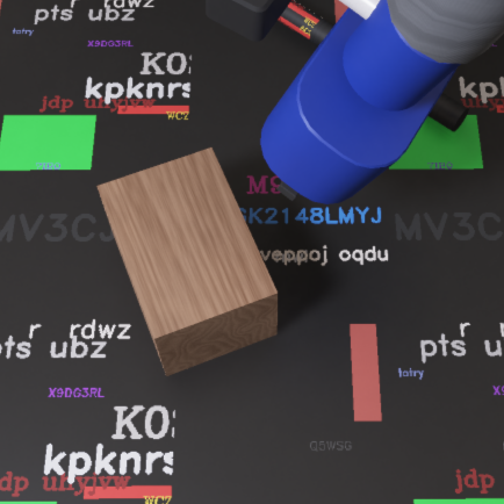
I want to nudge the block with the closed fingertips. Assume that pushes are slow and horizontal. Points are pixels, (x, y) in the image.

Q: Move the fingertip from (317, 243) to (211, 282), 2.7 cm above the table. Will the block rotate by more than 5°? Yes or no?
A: Yes

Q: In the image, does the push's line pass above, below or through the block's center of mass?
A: Below it

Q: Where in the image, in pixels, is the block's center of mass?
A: (189, 262)

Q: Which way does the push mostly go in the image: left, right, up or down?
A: left
